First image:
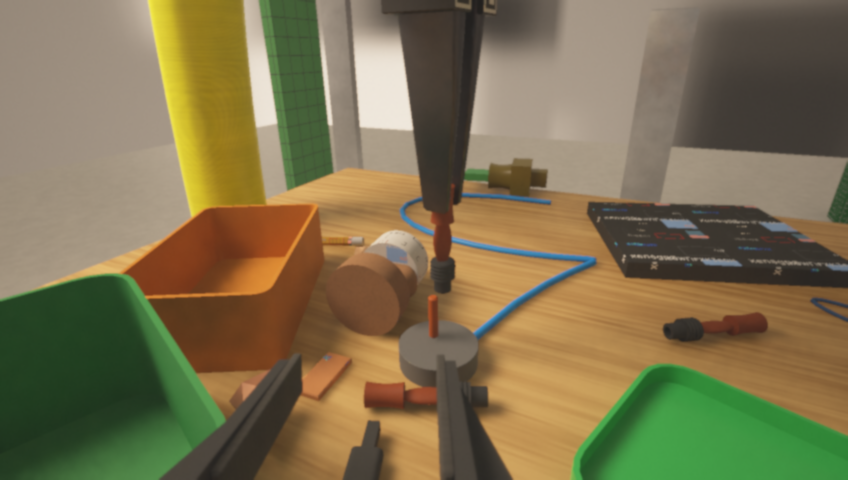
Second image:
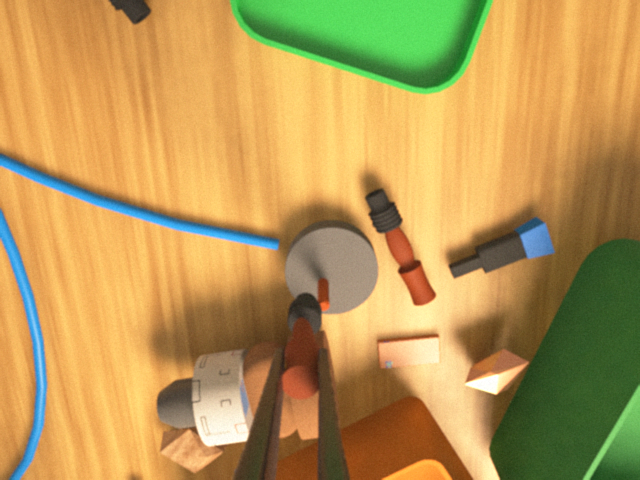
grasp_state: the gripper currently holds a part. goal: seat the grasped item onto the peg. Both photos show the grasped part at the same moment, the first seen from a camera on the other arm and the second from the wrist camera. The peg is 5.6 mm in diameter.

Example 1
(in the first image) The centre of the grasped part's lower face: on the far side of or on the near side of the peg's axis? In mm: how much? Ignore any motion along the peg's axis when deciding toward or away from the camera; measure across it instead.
6 mm to the far side
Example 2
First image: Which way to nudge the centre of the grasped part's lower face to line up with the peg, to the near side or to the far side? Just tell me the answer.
Near side
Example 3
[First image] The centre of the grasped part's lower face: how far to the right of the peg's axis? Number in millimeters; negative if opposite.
6
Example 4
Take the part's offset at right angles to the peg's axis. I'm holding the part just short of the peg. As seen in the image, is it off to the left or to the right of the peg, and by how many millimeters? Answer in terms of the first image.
To the right, 6 mm
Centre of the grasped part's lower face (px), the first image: [442, 289]
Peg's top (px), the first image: [433, 296]
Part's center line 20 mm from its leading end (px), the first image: [442, 258]
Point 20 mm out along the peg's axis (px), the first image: [432, 265]
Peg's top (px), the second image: [323, 306]
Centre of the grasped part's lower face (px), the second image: [305, 302]
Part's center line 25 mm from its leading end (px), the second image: [304, 329]
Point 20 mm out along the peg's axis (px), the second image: [323, 327]
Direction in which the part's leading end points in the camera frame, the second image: [0.00, -0.33, 0.95]
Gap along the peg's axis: 1 mm
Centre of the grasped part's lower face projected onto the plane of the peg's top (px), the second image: [306, 301]
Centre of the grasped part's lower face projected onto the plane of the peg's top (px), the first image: [442, 291]
